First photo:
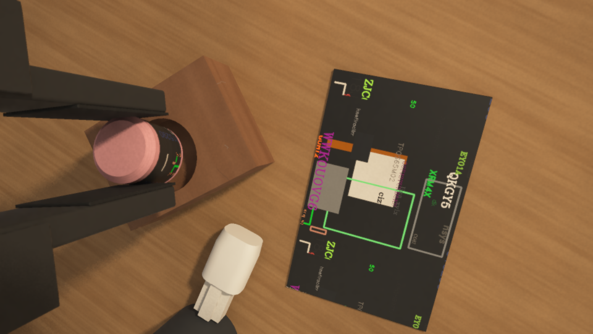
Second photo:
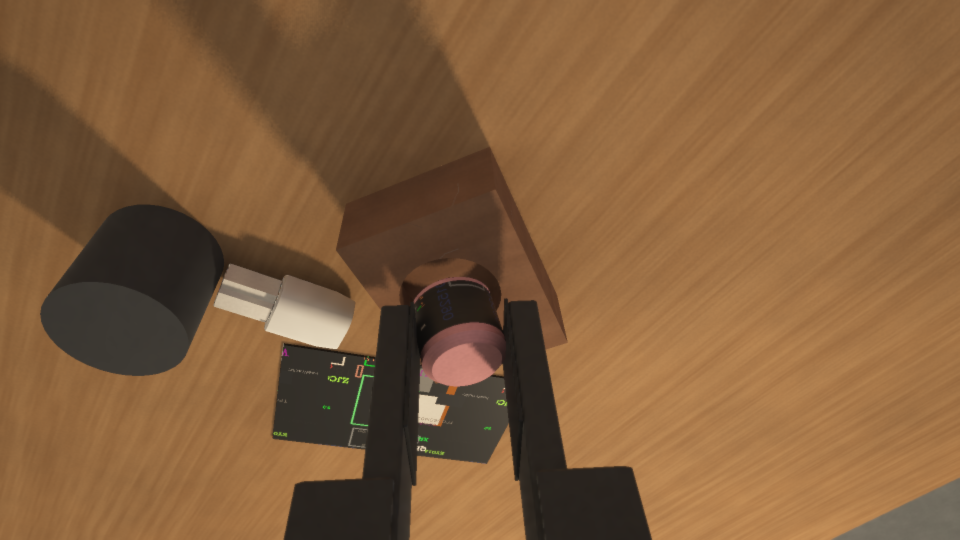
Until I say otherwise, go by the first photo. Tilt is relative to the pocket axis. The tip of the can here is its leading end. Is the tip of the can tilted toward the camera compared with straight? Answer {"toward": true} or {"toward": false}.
{"toward": false}

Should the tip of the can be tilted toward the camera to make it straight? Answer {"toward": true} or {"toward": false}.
{"toward": true}

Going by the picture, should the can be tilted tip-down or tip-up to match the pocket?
tip-up

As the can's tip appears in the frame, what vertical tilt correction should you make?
Tip tilted up

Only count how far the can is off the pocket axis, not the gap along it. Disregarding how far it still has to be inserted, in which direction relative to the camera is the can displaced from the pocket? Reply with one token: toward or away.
away

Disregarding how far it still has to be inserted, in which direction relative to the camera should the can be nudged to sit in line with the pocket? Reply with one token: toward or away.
toward
